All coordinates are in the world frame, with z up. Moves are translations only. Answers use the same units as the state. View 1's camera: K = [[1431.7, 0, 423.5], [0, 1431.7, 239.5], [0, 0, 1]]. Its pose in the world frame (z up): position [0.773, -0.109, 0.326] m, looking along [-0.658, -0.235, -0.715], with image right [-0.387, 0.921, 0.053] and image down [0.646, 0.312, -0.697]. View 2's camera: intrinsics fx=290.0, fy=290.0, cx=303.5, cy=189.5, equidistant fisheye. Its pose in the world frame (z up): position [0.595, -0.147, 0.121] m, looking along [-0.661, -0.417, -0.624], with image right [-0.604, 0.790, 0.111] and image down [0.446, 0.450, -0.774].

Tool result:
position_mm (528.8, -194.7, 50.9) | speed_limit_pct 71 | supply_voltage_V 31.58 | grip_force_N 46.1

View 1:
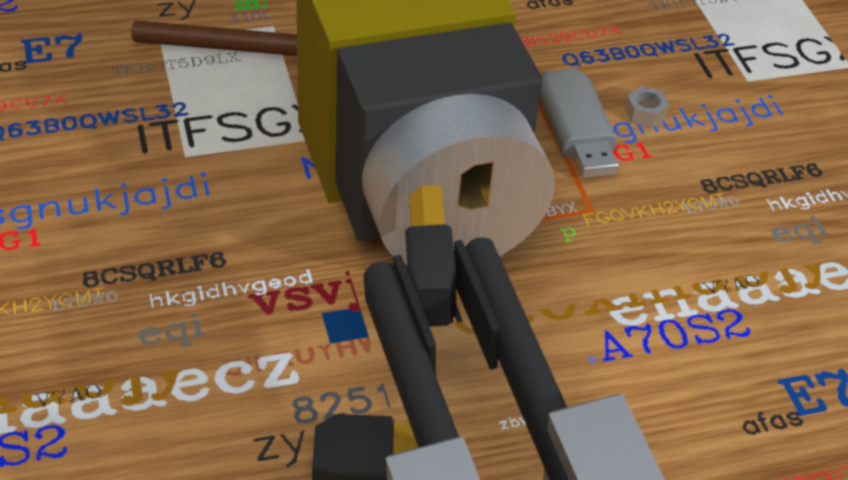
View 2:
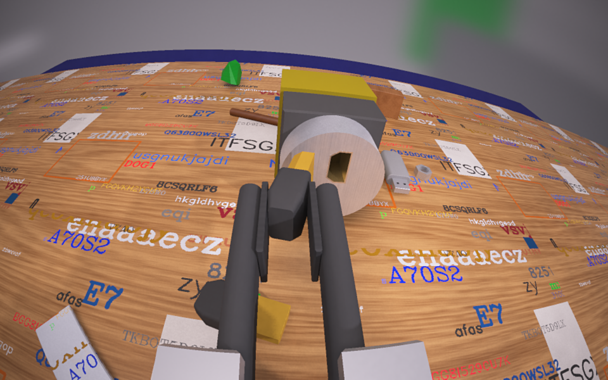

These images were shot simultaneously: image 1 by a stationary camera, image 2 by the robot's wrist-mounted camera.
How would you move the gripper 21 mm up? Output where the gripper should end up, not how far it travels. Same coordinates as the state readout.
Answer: (528.8, -194.7, 71.9)
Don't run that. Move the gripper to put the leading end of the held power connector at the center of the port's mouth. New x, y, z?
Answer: (510.2, -187.0, 46.4)
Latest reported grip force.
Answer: 46.1 N
